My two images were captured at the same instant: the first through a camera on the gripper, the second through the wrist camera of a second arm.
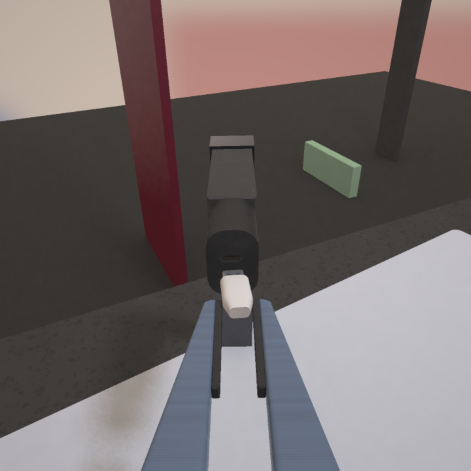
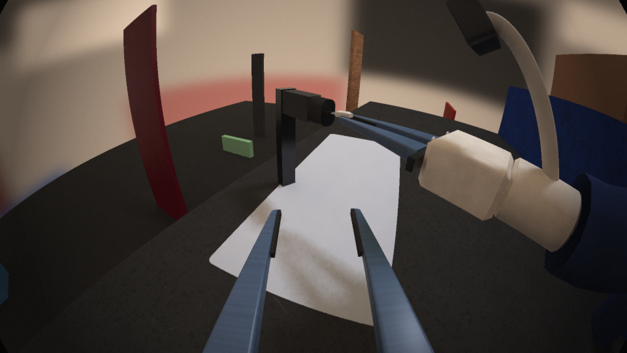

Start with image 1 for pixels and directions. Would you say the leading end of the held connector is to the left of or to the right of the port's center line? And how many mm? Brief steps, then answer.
Tip at (232, 272), port at (230, 258)
Gap along the axis ≈ 8.3 mm
Pushed straight in, it lands at (232, 260)
Its miss has a component of 1.8 px to the right
Scale that way ≈ 2.43 px/mm
Offset = 1.8 / 2.43 = 0.7 mm
Final answer: right, 0.7 mm
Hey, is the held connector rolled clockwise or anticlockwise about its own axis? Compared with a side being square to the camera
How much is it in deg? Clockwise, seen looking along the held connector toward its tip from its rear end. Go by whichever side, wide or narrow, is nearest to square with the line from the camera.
clockwise, 7°
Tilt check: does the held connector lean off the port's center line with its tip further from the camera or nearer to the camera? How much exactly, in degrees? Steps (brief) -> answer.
If it were straight, the held connector would be seen about 37° from end-on
It's seen about 31° from end-on
Its rear end leans 37 - 31 = 6° nearer to the camera, so its tip points further from the camera
Final answer: further, 6°
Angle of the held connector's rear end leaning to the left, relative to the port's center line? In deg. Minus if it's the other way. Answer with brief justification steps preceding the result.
Tip at (232, 272)
20 mm back along its center line: (237, 301)
If it were straight, that would be at (232, 307)
The difference has a component of 5.0 px to the right
At about 2.83 px/mm, that's 5.0 / 2.83 = 1.8 mm
Its rear end leans asin(1.8 / 20) = 5° that way, so its tip points to the left
Final answer: -5
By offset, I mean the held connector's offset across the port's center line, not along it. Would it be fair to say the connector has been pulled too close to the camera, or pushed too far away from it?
pushed
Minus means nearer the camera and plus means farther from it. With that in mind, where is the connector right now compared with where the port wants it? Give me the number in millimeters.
+0.8 mm
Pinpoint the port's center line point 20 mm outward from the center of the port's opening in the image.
(230, 290)
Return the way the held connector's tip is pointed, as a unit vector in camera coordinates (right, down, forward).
[-0.09, -0.44, 0.89]
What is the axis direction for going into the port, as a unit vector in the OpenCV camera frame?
[0.00, -0.54, 0.84]
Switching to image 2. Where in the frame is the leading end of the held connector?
(333, 113)
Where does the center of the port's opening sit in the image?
(328, 110)
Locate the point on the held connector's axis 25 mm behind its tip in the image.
(350, 115)
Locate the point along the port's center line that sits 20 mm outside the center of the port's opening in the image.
(339, 114)
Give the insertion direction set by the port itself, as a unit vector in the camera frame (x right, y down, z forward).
[-0.61, -0.42, 0.67]
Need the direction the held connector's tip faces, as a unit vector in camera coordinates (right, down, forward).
[-0.68, -0.29, 0.67]
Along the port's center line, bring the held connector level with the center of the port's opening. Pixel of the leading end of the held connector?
(328, 111)
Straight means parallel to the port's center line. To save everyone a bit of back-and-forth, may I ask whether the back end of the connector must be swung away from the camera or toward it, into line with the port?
Toward
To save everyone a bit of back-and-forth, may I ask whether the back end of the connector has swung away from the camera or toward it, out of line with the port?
Away
